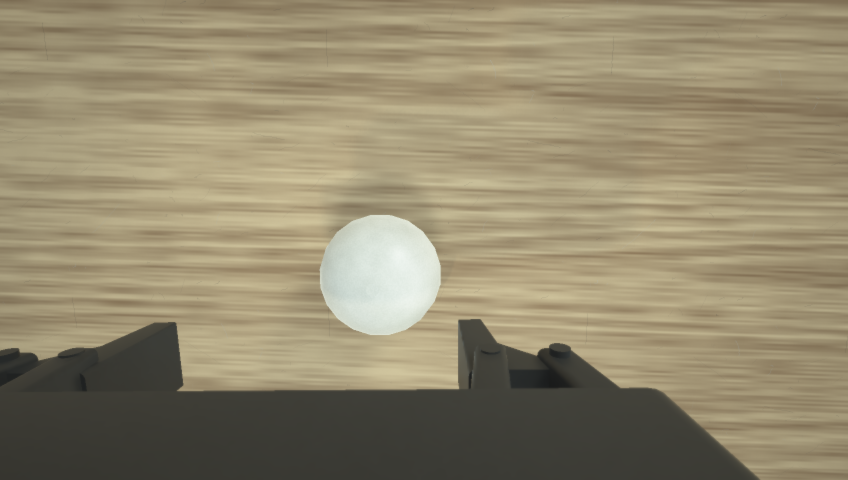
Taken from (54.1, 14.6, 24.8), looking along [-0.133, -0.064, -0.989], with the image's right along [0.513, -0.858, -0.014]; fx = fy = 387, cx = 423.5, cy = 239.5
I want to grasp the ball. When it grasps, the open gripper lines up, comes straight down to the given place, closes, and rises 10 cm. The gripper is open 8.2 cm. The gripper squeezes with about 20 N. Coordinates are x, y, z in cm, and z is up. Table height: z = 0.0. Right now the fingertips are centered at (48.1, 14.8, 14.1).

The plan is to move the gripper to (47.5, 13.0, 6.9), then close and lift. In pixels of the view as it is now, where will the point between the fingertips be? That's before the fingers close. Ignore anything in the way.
(387, 318)

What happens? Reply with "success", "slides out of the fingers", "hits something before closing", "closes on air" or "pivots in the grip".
closes on air
